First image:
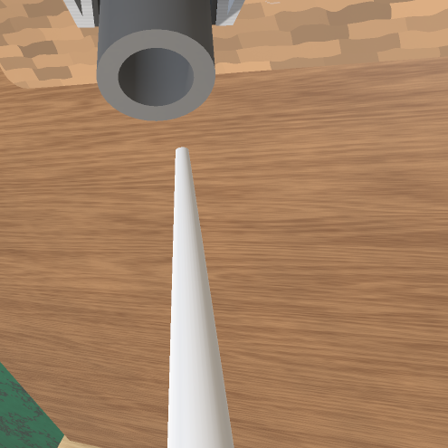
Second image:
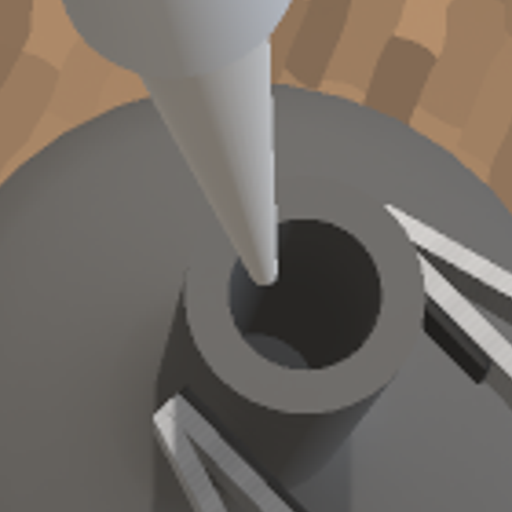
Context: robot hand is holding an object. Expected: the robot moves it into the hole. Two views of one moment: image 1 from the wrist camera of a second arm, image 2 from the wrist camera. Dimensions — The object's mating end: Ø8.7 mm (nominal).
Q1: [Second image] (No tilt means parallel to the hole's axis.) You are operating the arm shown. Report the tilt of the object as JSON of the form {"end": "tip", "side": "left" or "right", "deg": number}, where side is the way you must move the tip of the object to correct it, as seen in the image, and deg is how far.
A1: {"end": "tip", "side": "left", "deg": 10}
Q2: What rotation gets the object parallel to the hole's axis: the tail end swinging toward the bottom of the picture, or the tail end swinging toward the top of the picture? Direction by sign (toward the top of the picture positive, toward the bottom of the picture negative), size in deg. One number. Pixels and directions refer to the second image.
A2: -8
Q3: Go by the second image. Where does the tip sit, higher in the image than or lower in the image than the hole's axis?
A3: Lower
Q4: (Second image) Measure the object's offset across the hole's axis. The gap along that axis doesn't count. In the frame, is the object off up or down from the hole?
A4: down
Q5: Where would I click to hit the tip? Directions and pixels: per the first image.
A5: (182, 150)
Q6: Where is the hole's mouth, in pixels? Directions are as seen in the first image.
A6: (155, 78)
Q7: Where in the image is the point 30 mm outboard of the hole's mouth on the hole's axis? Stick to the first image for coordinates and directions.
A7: (158, 254)
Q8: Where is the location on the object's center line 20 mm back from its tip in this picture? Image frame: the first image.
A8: (190, 291)
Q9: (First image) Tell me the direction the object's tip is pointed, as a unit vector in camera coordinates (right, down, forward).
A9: [-0.04, -0.93, 0.35]
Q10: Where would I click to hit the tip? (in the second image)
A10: (264, 272)
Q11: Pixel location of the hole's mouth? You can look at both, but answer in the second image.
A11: (305, 294)
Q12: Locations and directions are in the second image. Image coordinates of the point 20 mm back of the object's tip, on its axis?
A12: (233, 161)
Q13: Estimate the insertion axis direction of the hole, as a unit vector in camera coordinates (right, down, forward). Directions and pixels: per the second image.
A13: [-0.01, 0.11, 0.99]
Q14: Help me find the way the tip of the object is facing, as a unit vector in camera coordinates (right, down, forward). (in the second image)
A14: [0.16, 0.25, 0.96]
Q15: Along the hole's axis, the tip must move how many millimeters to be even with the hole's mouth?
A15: 11.9 mm
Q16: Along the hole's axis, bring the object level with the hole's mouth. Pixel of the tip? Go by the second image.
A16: (250, 305)
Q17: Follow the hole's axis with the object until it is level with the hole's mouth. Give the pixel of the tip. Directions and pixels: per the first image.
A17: (179, 88)
